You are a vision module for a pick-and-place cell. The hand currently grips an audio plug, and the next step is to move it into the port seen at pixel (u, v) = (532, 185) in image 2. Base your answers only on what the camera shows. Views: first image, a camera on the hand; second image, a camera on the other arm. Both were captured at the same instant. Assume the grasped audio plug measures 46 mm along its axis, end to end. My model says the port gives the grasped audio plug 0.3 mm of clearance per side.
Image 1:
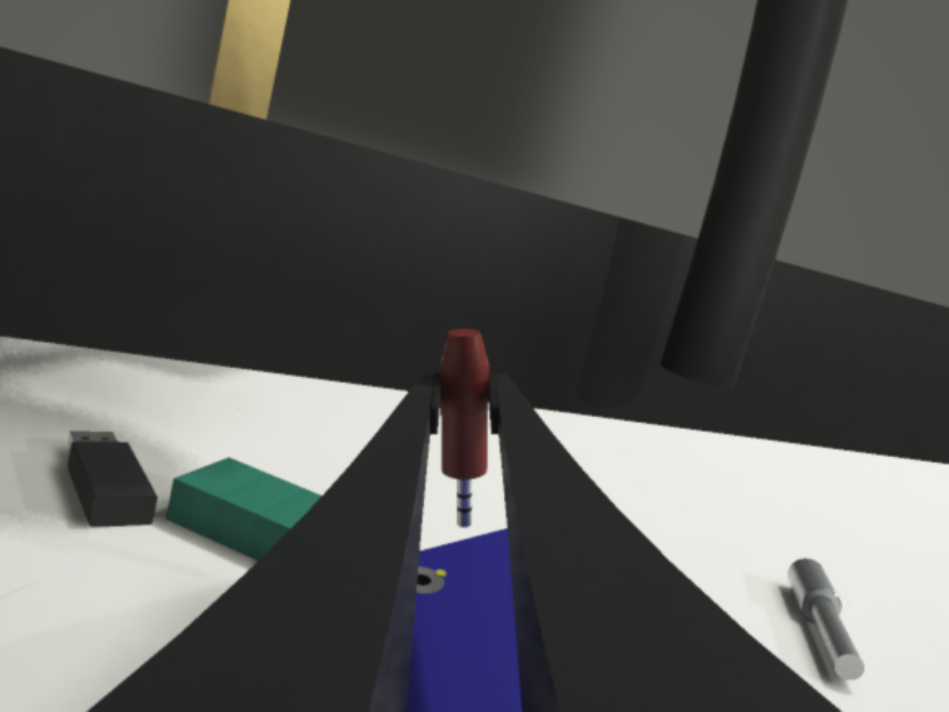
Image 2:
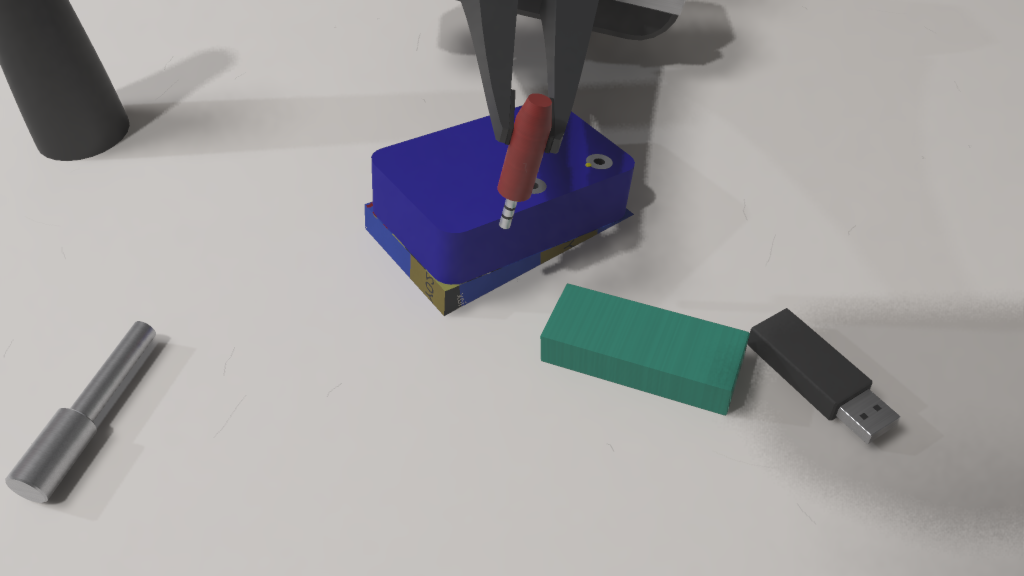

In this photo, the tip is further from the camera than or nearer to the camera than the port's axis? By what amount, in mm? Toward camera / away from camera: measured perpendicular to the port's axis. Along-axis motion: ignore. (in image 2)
23.8 mm nearer

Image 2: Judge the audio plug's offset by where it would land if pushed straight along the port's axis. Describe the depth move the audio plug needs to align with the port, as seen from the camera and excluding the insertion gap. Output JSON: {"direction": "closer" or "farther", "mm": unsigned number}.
{"direction": "farther", "mm": 23.8}

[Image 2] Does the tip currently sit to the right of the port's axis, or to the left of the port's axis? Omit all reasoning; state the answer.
left

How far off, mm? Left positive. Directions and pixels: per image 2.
7.7 mm

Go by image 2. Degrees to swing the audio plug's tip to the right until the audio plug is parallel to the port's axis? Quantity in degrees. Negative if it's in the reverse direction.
8

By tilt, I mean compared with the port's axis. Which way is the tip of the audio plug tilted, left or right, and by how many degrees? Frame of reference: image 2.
Left, 8 degrees

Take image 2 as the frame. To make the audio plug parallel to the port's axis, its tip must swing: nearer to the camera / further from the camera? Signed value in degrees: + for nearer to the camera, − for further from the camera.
0

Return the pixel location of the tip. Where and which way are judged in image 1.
(464, 525)

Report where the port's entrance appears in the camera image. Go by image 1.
(421, 579)

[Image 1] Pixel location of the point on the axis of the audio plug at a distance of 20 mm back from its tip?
(464, 445)

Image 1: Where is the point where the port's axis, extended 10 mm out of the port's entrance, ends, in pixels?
(428, 536)

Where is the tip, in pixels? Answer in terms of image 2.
(504, 226)

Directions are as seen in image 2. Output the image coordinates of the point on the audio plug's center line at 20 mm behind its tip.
(518, 174)

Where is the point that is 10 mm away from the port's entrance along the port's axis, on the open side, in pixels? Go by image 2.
(535, 160)

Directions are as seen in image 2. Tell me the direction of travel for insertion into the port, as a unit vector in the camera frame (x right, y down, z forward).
[-0.08, 0.74, 0.67]

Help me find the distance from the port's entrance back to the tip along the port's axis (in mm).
0.3

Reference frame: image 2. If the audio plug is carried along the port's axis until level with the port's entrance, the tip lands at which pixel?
(504, 227)

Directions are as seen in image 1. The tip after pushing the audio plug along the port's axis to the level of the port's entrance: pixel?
(464, 527)
